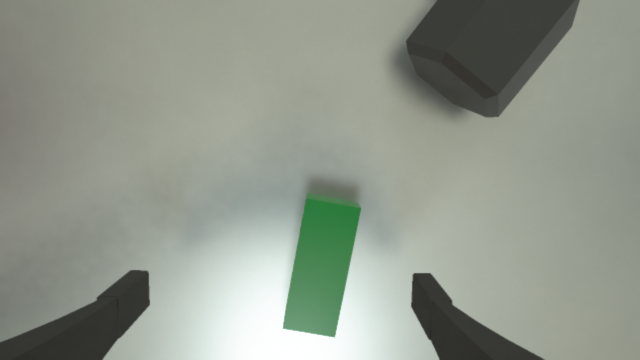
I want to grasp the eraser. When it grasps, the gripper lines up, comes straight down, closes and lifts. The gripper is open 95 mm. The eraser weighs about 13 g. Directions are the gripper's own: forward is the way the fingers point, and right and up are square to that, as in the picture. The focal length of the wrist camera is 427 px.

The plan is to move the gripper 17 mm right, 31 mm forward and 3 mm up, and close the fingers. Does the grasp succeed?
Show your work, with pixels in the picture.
Open fingertips: (215, 254) and (433, 256)
Their height above the table: 3 mm
Way in: clear.
The fingers overlap it by 9 mm from their tips.
Width at the pads: 24 mm
Once gripped, the pads press on it about 5° from head-on.
Weight: about 13 g
Center of mass: (320, 264), 3 mm horizontally from the middle of where it's gripped
The pads can hold that.
Answer: Yes.
